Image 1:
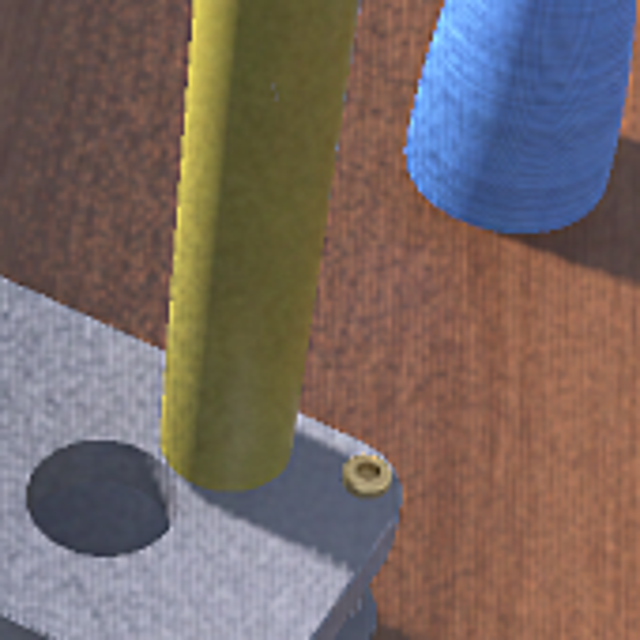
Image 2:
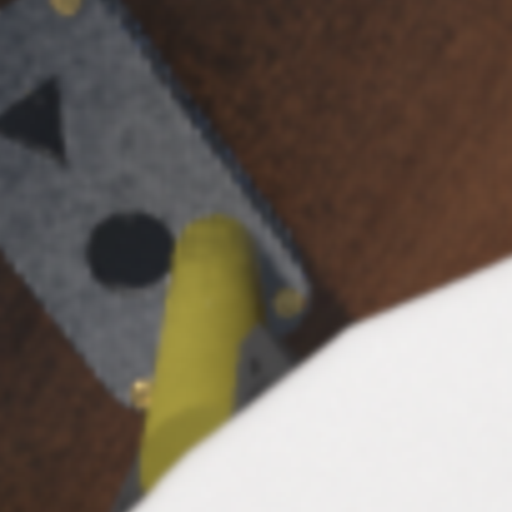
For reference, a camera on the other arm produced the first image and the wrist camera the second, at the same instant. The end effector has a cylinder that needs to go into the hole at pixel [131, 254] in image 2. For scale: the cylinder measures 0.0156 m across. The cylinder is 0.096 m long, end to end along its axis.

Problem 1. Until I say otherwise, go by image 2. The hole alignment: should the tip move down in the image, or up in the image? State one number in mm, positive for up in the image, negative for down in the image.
-1
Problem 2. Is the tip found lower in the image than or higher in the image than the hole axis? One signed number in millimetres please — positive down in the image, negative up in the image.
-1
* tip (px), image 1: [226, 440]
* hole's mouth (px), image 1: [102, 497]
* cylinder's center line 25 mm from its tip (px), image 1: [243, 286]
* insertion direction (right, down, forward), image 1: [-0.07, 0.58, 0.81]
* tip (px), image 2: [216, 254]
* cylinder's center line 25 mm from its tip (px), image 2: [215, 290]
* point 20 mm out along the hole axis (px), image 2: [123, 282]
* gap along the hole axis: 2 mm
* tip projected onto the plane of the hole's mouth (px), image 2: [216, 251]
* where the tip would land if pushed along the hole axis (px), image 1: [224, 453]
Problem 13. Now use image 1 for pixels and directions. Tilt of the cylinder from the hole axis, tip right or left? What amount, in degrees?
0.0°
